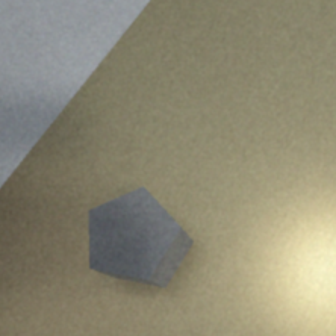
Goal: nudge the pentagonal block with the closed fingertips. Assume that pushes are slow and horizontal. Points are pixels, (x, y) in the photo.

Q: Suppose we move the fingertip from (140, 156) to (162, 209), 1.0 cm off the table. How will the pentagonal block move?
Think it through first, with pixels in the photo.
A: In the photo, it goes mostly down.
The center of mass is at (140, 240). Projected to the push's height, it's at (144, 243).
The push's line passes right of the center of mass.
Pushing down, right of the center of mass, turns it clockwise.
Answer: It slides, and turns clockwise by about 25° (seen from above).
